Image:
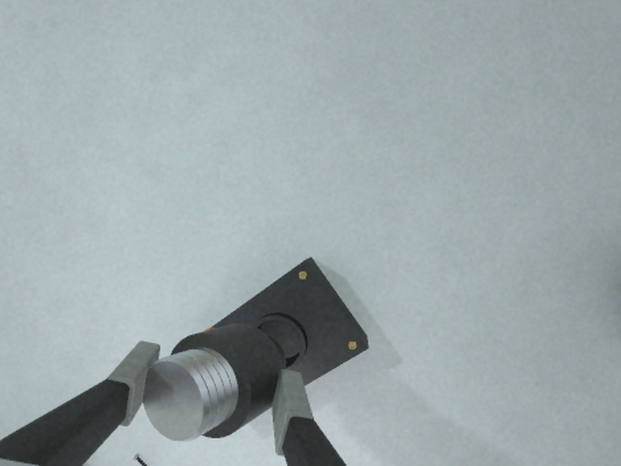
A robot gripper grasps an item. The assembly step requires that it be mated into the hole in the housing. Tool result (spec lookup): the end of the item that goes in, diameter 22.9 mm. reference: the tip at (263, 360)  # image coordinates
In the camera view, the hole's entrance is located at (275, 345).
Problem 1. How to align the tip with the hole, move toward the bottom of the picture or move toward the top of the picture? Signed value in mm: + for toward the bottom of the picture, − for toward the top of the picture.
0.1

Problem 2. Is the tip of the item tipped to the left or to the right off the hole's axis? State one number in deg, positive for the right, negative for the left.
15

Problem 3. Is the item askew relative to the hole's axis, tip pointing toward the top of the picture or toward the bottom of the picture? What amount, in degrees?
4° down

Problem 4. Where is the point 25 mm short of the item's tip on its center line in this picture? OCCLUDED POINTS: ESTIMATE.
(230, 374)

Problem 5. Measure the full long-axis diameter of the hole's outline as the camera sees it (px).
50

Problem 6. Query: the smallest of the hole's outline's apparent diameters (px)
46

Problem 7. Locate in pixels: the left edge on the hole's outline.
(251, 343)

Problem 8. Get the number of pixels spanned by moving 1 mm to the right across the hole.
2.0

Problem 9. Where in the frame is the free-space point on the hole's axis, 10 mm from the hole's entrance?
(270, 351)

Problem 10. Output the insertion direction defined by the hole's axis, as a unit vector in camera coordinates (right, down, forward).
[0.26, -0.17, 0.95]

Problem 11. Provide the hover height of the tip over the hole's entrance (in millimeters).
23.7

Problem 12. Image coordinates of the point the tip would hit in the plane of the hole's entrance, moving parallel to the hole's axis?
(274, 345)
